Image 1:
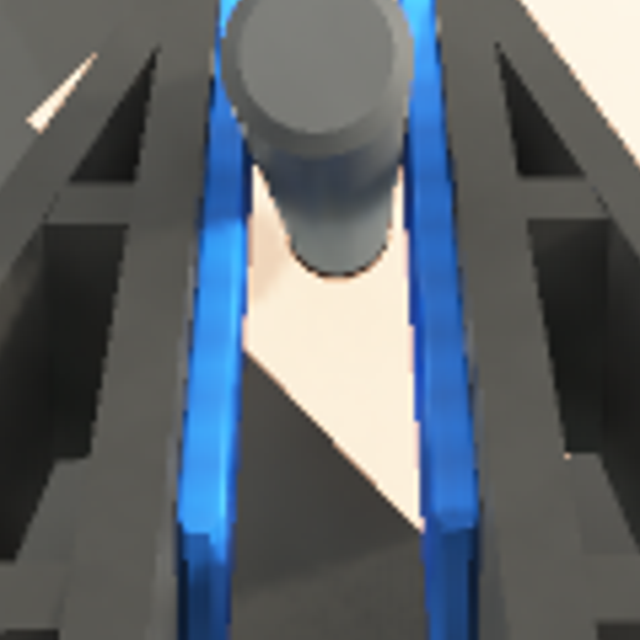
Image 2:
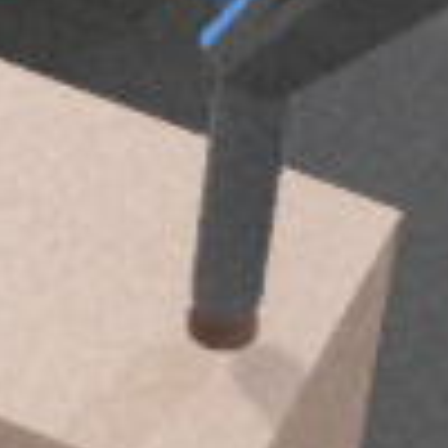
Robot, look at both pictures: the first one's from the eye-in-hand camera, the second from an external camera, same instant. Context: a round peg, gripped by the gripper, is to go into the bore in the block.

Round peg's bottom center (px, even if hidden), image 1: (338, 218)
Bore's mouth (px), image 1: (338, 224)
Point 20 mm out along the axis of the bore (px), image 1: (338, 192)
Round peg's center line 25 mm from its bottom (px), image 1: (332, 175)
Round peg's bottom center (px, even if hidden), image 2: (225, 297)
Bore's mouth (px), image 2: (222, 323)
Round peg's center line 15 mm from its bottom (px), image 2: (241, 184)
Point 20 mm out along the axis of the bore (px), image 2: (242, 170)
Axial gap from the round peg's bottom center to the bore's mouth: 3.5 mm
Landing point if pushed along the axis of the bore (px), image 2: (222, 323)
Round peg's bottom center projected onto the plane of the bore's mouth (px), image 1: (338, 223)
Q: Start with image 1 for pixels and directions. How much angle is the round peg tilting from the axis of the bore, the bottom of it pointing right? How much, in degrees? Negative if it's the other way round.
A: 1
